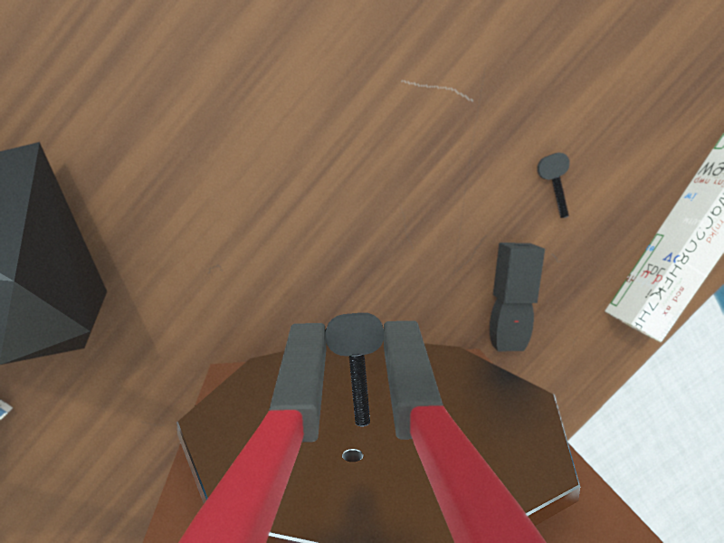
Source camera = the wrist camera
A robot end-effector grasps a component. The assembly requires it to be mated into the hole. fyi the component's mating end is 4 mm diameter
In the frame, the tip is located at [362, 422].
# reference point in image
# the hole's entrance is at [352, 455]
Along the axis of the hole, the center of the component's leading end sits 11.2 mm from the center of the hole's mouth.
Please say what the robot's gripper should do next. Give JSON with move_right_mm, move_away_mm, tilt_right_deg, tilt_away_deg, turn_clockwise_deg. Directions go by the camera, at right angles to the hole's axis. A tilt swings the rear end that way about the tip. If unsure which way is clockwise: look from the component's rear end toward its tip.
{"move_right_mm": -2.6, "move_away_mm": 2.4, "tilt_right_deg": 5, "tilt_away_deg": -2, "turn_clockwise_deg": 0}
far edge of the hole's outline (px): [352, 449]
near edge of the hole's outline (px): [352, 461]
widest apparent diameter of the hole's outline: 20 px
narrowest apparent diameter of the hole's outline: 12 px
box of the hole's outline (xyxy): [342, 449, 362, 461]
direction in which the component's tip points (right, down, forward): [0.08, 0.97, 0.22]
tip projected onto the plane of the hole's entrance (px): [362, 461]
